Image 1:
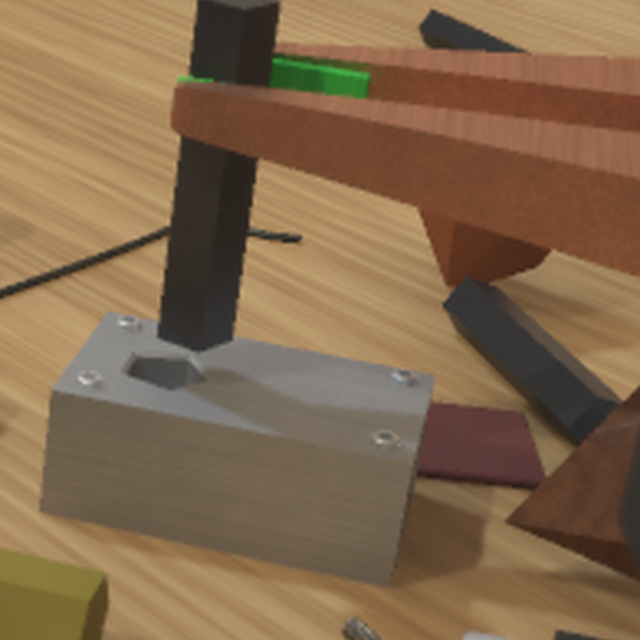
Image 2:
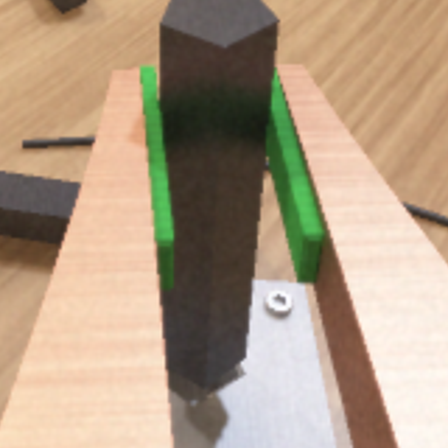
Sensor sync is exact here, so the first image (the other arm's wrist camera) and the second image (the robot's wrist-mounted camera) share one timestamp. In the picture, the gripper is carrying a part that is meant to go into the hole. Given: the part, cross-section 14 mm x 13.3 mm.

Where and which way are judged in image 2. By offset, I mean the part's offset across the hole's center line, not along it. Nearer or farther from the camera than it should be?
nearer
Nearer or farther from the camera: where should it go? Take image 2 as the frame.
farther
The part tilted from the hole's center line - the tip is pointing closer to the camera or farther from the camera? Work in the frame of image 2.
Farther
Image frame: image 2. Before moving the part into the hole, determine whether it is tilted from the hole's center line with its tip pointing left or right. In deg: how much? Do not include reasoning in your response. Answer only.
4.5° right
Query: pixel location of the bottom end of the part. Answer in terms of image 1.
(192, 333)
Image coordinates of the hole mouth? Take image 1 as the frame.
(166, 369)
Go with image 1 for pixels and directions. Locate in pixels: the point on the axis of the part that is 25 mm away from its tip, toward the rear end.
(209, 208)
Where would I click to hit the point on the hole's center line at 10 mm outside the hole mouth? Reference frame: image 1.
(172, 319)
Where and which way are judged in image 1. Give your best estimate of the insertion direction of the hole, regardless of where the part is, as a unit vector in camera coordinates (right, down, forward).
[-0.10, 0.91, 0.40]
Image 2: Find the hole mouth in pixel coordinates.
(191, 356)
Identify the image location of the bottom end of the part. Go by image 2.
(199, 347)
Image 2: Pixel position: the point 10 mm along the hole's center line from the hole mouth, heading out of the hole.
(198, 316)
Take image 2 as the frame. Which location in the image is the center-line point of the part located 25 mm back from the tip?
(205, 237)
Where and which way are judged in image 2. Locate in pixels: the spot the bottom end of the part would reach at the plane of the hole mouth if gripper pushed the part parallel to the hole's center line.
(194, 377)
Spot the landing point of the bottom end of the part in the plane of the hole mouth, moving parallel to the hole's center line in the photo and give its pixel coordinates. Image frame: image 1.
(187, 373)
